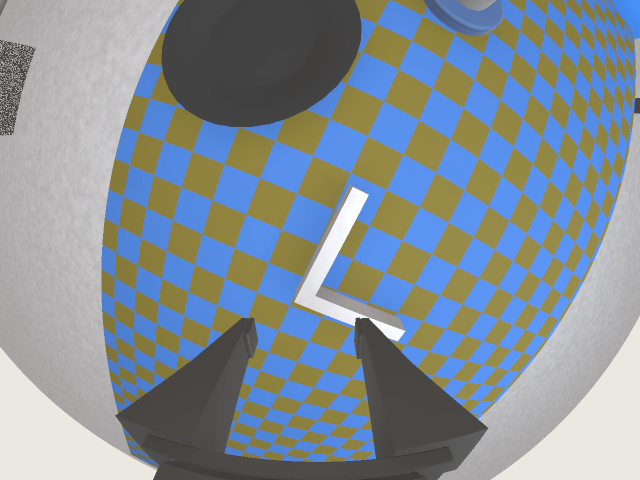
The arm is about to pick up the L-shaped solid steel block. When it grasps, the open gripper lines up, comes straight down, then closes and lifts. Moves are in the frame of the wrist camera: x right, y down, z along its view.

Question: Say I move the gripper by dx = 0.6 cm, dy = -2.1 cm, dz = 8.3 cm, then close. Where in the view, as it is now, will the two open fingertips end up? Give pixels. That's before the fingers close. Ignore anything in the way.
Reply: [285, 272] and [348, 271]

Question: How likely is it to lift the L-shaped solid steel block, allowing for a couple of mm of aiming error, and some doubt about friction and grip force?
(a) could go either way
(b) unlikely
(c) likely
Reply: b
